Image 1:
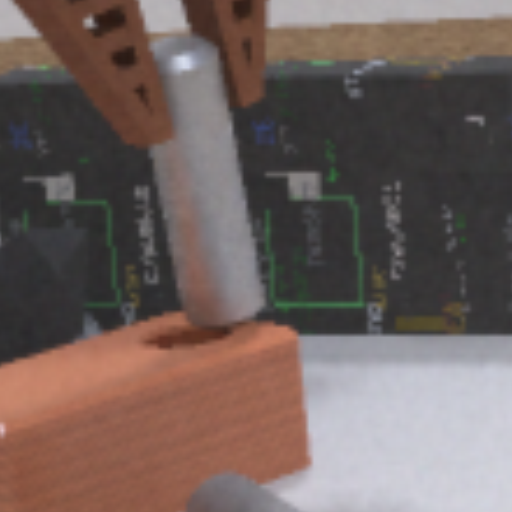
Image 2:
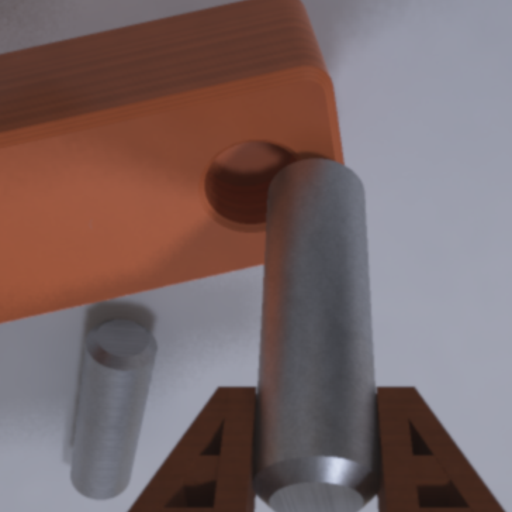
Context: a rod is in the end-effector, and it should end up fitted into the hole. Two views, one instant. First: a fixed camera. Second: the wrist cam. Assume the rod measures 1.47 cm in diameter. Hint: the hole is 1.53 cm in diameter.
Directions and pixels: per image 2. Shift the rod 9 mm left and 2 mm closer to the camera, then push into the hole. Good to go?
No. Swing the rod's rear end 10.6° right and 4.6° closer to the camera, pivoting on its tip. Then make that move, and slide it straight in.
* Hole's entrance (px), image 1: [184, 335]
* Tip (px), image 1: [225, 318]
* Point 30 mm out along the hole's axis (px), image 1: [165, 169]
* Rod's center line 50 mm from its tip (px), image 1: [175, 55]
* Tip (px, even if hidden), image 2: [316, 187]
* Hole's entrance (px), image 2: [255, 188]
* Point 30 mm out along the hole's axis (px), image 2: [282, 329]
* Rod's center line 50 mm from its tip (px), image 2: [316, 488]
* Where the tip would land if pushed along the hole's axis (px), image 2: [315, 182]
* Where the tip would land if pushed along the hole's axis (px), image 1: [226, 324]
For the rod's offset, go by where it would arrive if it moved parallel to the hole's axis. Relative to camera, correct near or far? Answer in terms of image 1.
Near
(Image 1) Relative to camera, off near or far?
Far
